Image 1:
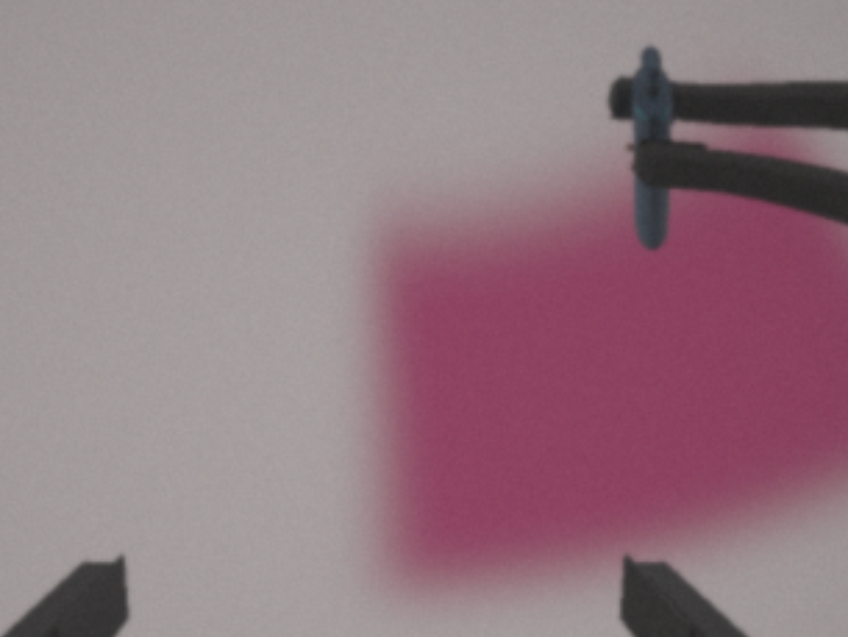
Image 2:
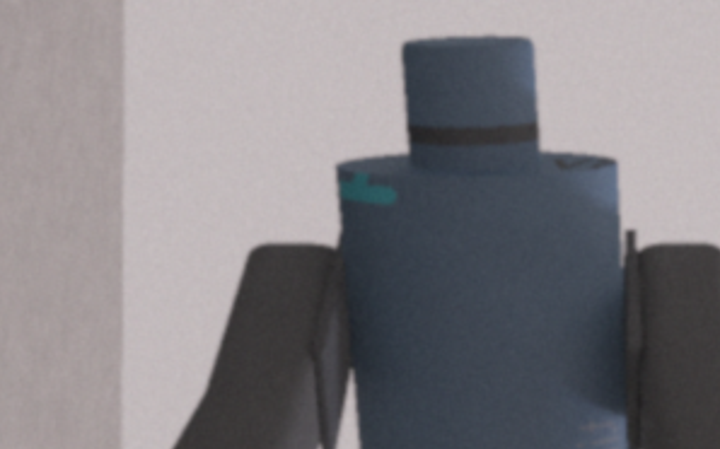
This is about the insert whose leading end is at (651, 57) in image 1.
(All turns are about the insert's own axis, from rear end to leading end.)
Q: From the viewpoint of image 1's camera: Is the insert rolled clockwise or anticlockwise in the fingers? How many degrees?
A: Clockwise, 13°
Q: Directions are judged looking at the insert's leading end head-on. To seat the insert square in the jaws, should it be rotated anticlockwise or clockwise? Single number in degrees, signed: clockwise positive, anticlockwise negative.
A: -13
